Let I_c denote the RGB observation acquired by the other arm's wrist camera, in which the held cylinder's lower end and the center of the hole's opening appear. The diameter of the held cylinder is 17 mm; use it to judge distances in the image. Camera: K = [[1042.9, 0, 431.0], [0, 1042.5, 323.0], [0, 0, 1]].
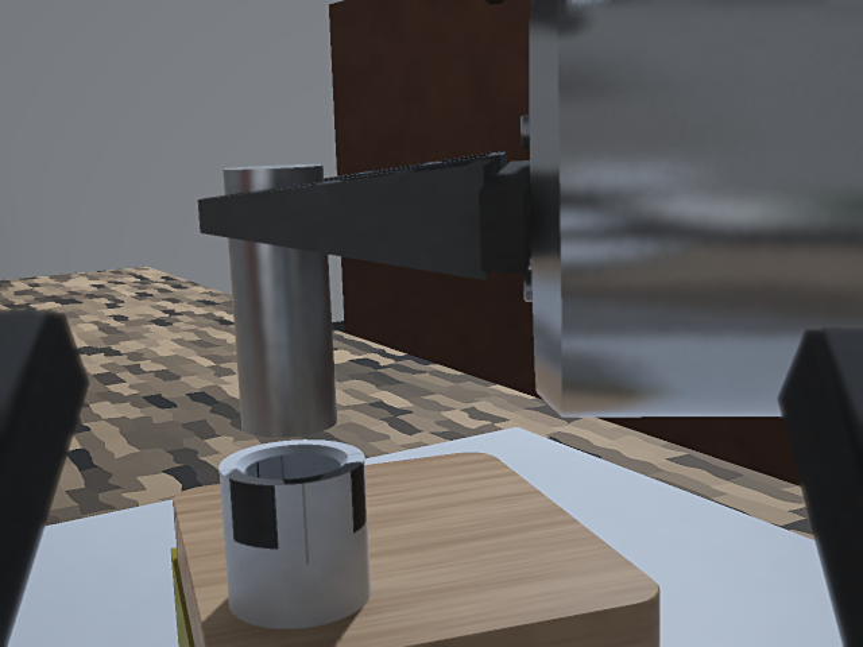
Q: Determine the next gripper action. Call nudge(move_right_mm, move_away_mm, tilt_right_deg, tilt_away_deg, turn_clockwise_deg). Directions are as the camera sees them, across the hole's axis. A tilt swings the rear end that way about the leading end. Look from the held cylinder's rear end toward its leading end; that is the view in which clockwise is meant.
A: nudge(0.1, 0.1, 0, 0, 0)
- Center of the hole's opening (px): (292, 460)
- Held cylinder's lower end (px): (289, 423)
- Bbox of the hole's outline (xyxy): [243, 446, 340, 476]
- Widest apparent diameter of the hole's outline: 97 px
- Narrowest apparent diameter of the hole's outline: 29 px
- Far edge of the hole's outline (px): (291, 446)
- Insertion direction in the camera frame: [0.03, 0.98, 0.18]
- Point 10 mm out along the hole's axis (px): (289, 407)
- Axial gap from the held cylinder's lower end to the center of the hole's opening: 7 mm
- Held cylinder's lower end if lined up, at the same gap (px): (290, 423)
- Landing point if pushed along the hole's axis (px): (292, 461)
